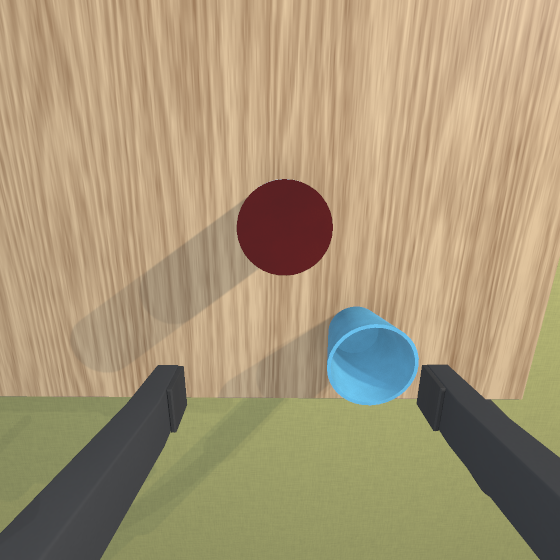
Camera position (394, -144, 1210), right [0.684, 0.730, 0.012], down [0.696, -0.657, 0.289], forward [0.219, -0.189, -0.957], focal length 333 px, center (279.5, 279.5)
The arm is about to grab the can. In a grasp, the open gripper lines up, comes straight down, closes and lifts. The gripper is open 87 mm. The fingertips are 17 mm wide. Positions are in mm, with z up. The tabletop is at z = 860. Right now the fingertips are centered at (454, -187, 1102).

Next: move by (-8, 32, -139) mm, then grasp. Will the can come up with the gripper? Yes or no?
No

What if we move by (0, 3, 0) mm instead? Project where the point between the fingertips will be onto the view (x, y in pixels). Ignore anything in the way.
(308, 380)

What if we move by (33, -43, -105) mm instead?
(277, 364)

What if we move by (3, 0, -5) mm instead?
(306, 381)

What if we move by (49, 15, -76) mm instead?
(364, 347)

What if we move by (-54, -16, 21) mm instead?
(142, 343)

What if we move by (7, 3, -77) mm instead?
(304, 313)

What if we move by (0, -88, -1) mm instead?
(148, 506)

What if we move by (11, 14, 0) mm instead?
(351, 381)
